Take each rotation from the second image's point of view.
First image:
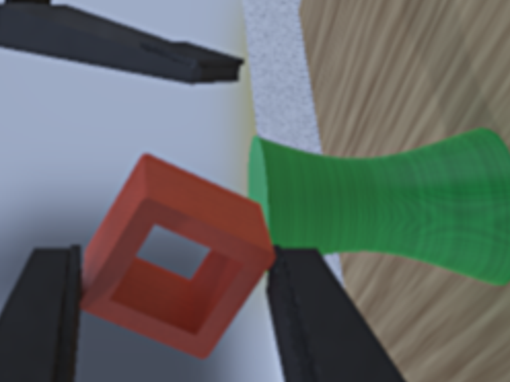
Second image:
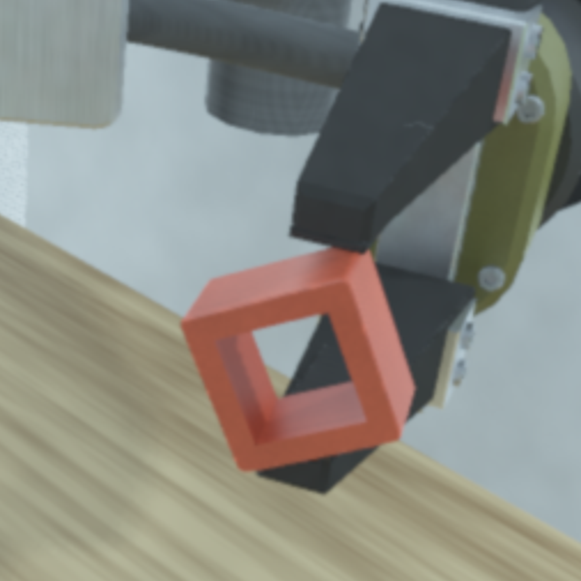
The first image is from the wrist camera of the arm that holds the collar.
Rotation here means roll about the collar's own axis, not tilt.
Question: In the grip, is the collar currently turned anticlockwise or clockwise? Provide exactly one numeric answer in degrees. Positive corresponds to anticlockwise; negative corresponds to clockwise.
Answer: 27
